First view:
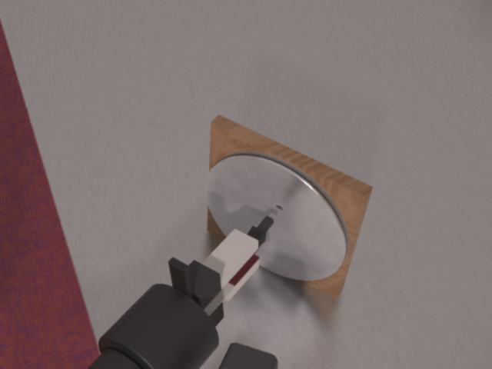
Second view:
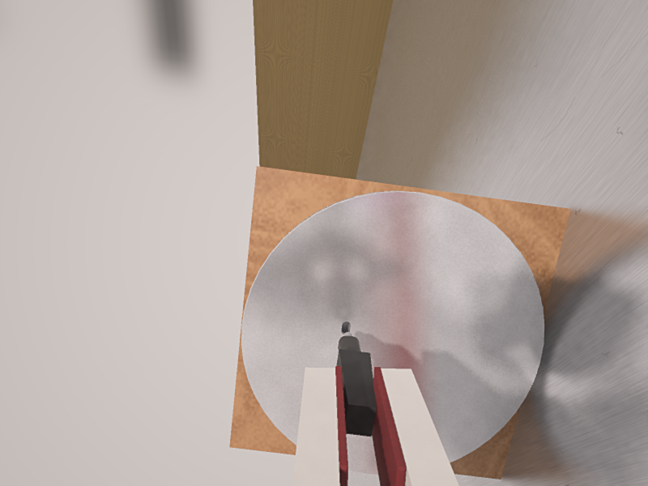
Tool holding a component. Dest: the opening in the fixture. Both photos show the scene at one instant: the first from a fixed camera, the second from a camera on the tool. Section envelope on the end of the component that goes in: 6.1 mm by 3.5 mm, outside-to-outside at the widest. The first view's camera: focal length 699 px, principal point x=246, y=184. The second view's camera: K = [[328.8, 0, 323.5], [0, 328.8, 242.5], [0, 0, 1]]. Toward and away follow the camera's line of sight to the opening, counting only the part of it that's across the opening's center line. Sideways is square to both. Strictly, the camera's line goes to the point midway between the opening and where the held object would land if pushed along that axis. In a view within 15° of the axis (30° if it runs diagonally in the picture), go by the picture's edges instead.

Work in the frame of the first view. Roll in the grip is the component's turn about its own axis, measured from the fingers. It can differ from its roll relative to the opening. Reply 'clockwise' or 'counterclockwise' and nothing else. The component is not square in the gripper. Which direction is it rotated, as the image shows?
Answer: clockwise
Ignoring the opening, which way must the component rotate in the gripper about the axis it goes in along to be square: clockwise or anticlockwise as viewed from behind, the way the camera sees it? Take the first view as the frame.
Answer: anticlockwise
